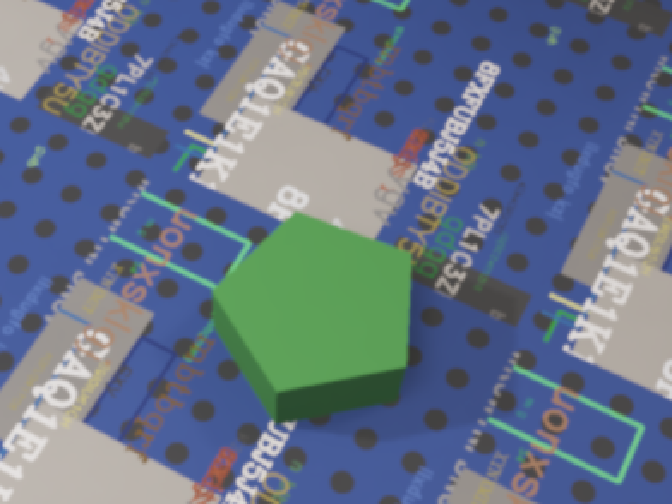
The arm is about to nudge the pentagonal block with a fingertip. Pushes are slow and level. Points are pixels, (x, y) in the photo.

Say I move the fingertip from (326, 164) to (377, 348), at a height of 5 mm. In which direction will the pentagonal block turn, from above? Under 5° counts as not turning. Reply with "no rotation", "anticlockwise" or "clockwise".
clockwise
